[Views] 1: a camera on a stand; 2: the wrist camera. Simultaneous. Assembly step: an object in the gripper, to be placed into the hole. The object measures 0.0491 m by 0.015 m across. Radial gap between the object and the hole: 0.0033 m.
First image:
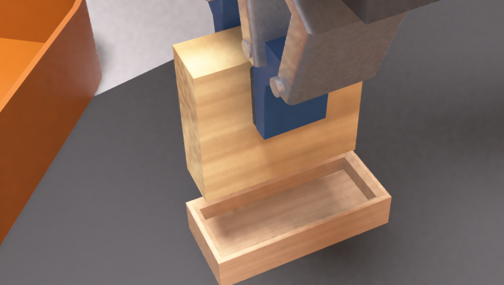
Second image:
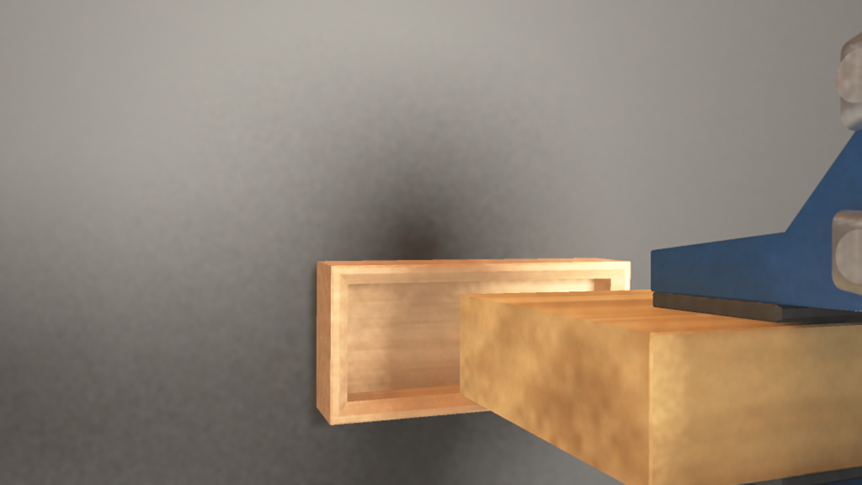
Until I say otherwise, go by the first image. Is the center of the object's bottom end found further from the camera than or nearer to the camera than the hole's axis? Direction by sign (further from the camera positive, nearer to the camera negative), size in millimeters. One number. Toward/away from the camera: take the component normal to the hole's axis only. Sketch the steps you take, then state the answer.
The first image: leading end at (271, 159), hole at (288, 199)
The second image: leading end at (599, 336), hole at (492, 337)
Let g be the gap along the axis, d the offset away from the first image's camera, and s the offset to the right in the first image
s ≈ -5.0 mm
In the first image it looks 12.0 mm out along the axis: 0.67 g + 0.74 d + 0.01 s = 12.0
In the second image it looks -6.4 mm across the axis (down is positive): 1.0 d - 0.07 s = -6.4
Solving: g = 25.4 mm, d = -6.8 mm
So: -6.8
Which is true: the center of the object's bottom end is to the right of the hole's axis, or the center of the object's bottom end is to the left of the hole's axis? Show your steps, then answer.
Leading end at (271, 159), hole at (288, 199)
Gap along the axis ≈ 25.2 mm
Pushed straight in, it lands at (273, 214)
Its miss has a component of 15.3 px to the left
Scale that way ≈ 3.03 px/mm
Offset = 15.3 / 3.03 = 5.0 mm
So: left
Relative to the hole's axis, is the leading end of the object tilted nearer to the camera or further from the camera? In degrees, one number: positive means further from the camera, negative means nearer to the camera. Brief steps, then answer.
If it were straight, the object would be seen about 46° from end-on
It's seen about 44° from end-on
Its rear end leans 46 - 44 = 2° nearer to the camera, so its leading end points further from the camera
So: +2
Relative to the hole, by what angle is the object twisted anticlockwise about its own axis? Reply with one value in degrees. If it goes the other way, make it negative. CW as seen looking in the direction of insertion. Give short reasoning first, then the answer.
Across its leading end, its midline runs from (196, 185) to (342, 134)
Matched to the hole, that would run from (196, 185) to (342, 134)
So it's rolled about 0°
So: 0
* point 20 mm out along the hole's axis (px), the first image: (288, 155)
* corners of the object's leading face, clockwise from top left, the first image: (187, 168), (331, 120), (354, 150), (206, 202)
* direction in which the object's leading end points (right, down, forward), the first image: [0.02, 0.71, 0.70]
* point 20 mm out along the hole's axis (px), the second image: (542, 357)
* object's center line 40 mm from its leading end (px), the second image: (802, 384)
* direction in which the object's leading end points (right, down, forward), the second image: [-0.34, -0.01, 0.94]
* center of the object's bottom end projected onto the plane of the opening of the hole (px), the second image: (527, 316)
